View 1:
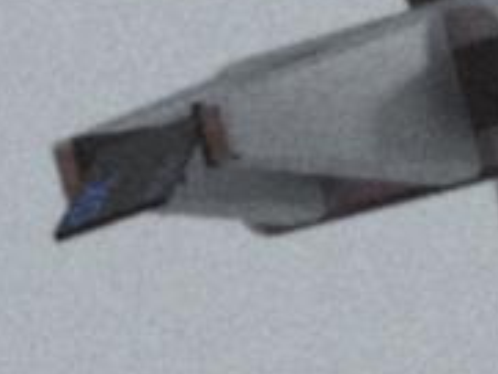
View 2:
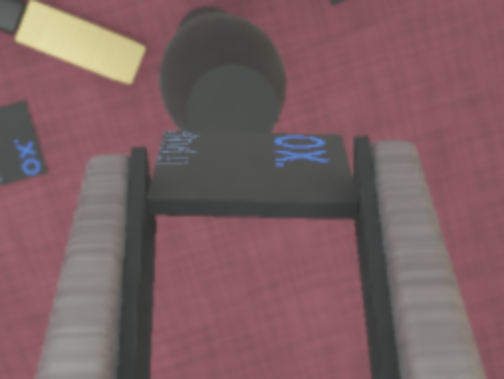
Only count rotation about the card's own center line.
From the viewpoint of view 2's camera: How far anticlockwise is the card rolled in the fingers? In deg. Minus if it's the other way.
-4
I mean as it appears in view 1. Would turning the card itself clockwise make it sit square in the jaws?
yes
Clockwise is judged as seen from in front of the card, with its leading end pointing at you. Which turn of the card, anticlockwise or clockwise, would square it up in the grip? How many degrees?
4° clockwise
